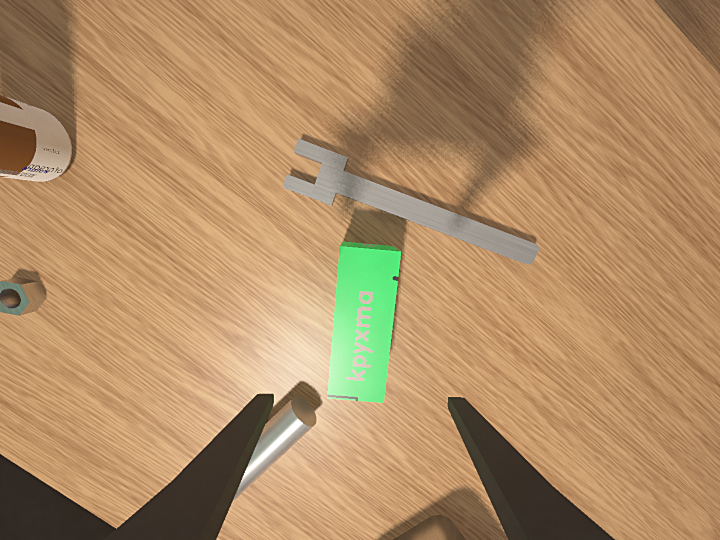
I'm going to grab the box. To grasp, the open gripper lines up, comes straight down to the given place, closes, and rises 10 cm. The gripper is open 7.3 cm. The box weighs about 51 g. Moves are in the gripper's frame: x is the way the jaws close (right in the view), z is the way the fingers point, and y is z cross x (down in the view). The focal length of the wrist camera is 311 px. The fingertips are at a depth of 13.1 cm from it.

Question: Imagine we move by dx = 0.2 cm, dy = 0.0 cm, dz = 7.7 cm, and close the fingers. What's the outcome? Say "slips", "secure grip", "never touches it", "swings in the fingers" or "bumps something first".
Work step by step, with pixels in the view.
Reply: Open fingertips: [307, 332] and [417, 334]
Their height above the table: 5.5 cm
Way in: clear.
Between the pads: nothing. They close 1.0 cm short of it.
Answer: never touches it

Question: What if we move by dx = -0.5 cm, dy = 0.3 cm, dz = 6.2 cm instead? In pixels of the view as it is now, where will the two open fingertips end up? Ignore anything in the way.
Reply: [292, 345] and [410, 347]

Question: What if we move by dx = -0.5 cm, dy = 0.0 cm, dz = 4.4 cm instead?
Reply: [286, 353] and [416, 356]

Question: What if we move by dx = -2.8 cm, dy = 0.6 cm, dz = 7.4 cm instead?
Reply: [259, 341] and [371, 343]

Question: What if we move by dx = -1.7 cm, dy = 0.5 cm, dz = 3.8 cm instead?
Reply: [259, 366] and [394, 369]
